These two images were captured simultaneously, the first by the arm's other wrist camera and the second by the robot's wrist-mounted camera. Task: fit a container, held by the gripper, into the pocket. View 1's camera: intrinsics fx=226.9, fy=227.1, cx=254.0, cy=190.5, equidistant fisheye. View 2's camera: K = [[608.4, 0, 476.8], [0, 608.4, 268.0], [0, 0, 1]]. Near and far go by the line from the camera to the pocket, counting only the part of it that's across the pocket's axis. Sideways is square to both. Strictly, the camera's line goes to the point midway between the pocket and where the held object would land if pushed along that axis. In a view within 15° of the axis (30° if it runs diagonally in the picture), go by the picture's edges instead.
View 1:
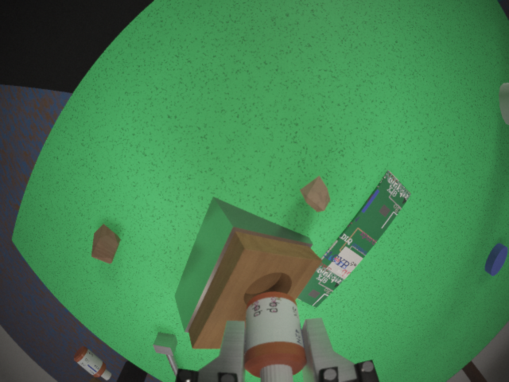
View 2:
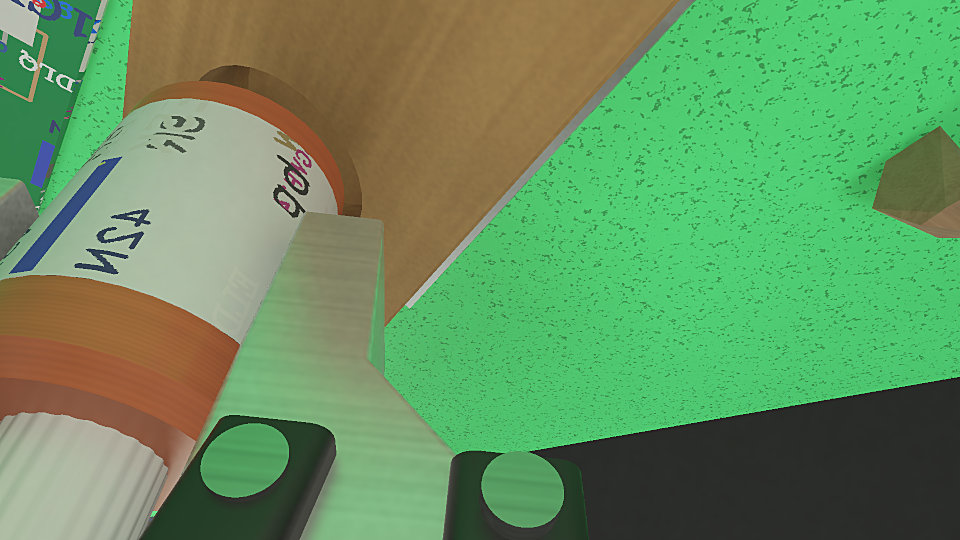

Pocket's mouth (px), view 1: [268, 291]
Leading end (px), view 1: [271, 305]
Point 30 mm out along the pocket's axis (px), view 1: [295, 336]
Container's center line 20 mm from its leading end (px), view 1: [273, 337]
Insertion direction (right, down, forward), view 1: [-0.35, -0.38, 0.86]
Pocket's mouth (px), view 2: [274, 165]
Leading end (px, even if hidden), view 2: [242, 168]
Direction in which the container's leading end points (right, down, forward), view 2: [0.07, -0.72, 0.69]
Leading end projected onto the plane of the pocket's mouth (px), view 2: [276, 143]
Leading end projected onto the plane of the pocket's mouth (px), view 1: [266, 296]

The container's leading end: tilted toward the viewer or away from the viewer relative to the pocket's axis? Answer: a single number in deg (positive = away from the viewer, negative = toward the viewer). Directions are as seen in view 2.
14

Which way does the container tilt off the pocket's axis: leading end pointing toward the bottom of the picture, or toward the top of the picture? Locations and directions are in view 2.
Up

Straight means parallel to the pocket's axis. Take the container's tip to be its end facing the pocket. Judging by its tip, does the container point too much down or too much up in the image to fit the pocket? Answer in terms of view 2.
up

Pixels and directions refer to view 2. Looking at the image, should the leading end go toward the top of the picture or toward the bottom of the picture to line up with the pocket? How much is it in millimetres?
2 mm down

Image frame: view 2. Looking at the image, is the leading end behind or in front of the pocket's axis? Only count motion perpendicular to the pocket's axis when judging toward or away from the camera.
In front

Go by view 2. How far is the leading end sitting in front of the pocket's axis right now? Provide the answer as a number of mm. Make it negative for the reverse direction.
3

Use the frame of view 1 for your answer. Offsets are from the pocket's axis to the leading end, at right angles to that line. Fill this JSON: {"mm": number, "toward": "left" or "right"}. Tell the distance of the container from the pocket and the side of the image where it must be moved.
{"mm": 2, "toward": "right"}

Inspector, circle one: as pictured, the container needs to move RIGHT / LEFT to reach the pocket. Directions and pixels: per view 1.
Right
